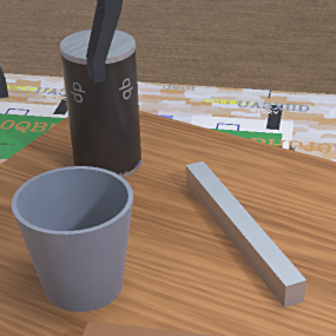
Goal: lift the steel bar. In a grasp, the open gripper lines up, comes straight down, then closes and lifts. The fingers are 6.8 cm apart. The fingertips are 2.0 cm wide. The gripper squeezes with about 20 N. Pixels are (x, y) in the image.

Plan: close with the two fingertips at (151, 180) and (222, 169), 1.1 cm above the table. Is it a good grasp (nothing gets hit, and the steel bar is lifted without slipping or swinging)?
No
